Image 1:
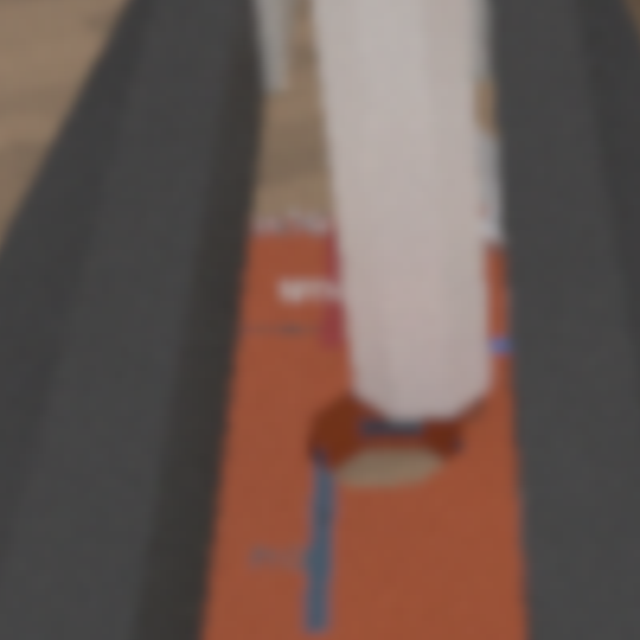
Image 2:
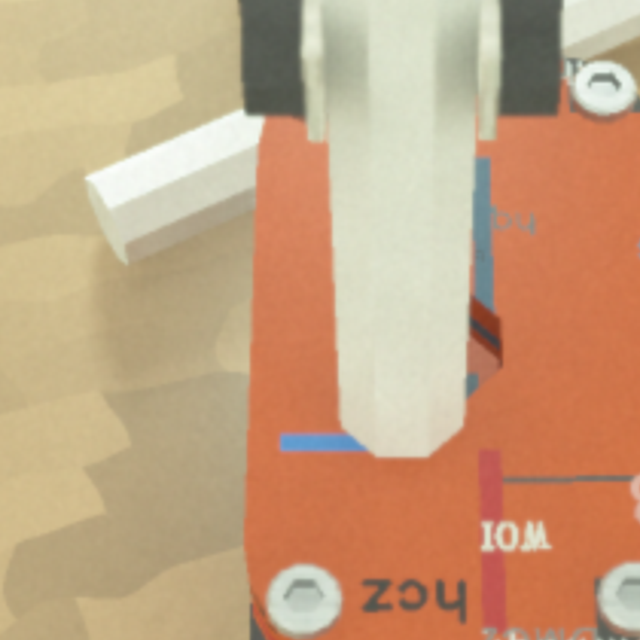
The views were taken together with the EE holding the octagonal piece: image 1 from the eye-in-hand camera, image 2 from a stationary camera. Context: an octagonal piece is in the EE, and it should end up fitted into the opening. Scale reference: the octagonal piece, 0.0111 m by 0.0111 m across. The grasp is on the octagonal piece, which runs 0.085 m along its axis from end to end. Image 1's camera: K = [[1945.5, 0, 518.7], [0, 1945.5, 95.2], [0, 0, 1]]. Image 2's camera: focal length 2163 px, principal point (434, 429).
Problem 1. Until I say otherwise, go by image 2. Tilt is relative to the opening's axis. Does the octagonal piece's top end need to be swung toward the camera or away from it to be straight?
The top end needs to be swung toward the camera.

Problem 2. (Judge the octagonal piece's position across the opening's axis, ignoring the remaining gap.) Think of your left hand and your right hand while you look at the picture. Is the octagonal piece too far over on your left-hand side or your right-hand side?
It's too far over on the left-hand side.

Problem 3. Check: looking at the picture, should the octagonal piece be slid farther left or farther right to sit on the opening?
Farther right

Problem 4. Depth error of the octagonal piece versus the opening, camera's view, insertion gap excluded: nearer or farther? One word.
nearer

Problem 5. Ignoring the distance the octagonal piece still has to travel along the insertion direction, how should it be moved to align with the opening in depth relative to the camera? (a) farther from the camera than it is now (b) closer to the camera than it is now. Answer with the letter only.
a
